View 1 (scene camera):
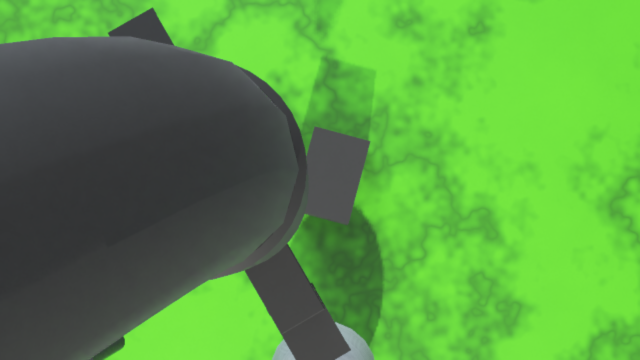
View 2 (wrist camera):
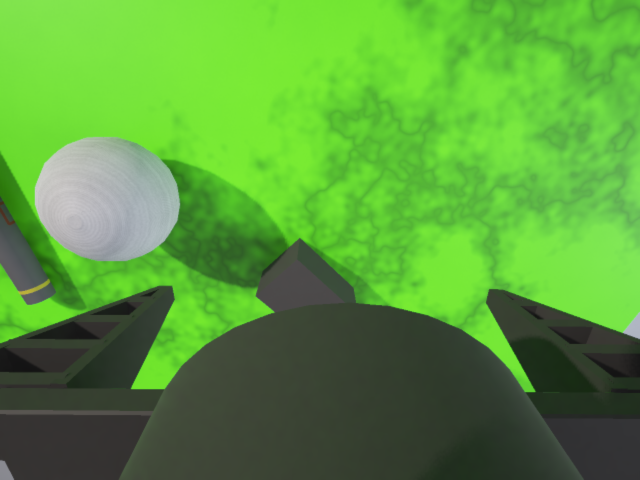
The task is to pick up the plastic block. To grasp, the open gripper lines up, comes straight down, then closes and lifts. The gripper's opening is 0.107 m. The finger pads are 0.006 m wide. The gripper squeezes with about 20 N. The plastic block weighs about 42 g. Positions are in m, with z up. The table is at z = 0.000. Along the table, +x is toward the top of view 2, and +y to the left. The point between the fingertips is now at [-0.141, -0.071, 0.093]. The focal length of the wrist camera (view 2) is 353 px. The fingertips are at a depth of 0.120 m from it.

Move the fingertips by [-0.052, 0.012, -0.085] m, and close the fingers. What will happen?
It's held firmly, and lifts cleanly.
